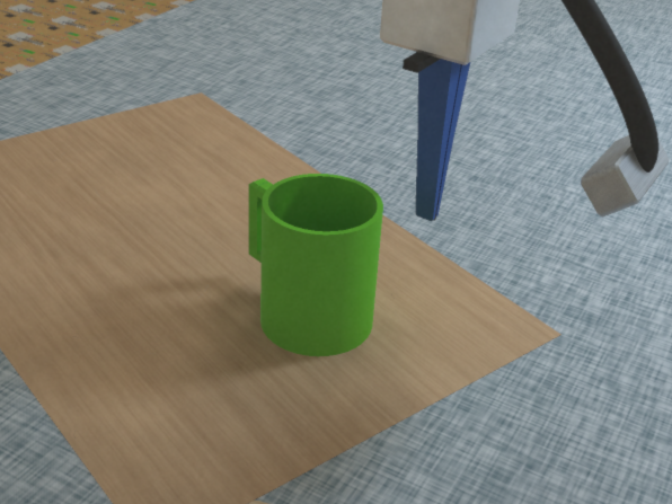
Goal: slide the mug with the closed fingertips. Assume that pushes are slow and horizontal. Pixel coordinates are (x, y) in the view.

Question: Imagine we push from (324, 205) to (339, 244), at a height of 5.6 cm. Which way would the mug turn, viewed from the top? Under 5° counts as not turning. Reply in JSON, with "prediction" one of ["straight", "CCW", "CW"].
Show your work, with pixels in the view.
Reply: In the view, it goes mostly down.
The center of mass is at (312, 267). Projected to the push's height, it's at (313, 242).
The push's line passes right of the center of mass.
Pushing down, right of the center of mass, turns it clockwise.
Answer: {"prediction": "CW"}
